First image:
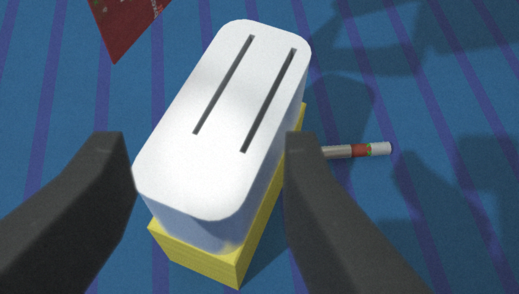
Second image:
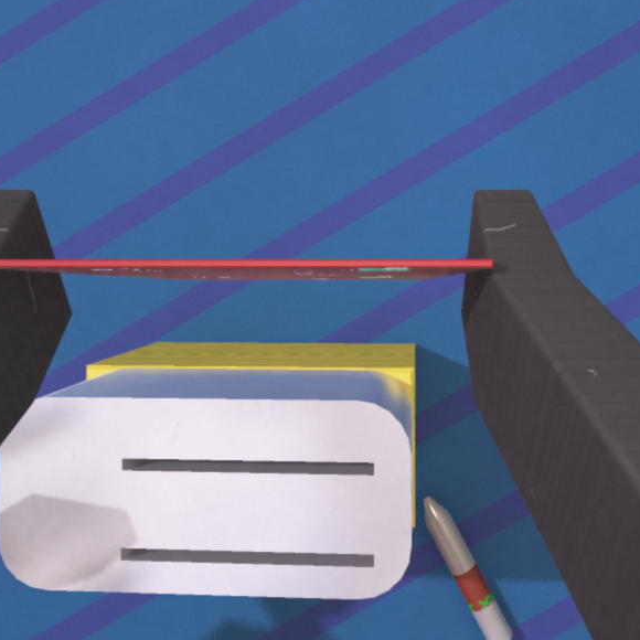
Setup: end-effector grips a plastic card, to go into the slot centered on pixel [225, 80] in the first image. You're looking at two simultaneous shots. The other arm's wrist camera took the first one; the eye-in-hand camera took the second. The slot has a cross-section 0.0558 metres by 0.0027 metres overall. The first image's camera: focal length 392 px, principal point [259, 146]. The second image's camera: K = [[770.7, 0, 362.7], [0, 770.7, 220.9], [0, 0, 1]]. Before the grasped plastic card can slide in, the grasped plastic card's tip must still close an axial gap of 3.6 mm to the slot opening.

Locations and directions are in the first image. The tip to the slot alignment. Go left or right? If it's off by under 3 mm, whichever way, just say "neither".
right

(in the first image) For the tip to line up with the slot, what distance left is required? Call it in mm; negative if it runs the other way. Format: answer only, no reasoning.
-26.1

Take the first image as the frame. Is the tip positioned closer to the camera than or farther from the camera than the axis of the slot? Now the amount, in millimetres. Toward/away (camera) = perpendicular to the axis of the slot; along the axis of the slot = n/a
34.4 mm farther

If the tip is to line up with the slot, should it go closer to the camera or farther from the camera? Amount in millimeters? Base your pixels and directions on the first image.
34.4 mm closer

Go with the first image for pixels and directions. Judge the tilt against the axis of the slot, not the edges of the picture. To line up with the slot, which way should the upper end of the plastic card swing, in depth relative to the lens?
Toward the lens
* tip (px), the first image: [150, 23]
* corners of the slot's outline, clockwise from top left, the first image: [250, 33], [255, 35], [197, 136], [190, 133]
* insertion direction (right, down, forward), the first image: [-0.02, 0.49, 0.87]
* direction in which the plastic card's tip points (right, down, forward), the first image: [-0.01, 0.56, 0.83]
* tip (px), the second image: [300, 277]
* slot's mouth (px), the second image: [246, 466]
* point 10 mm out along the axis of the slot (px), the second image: [235, 479]
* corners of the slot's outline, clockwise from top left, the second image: [121, 458], [373, 462], [373, 475], [121, 470]
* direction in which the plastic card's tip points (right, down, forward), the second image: [0.00, 0.09, 1.00]
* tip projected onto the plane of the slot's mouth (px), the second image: [303, 277]
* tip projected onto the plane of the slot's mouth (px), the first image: [152, 30]

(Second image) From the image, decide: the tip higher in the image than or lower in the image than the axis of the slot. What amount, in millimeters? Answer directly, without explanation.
41.4 mm higher
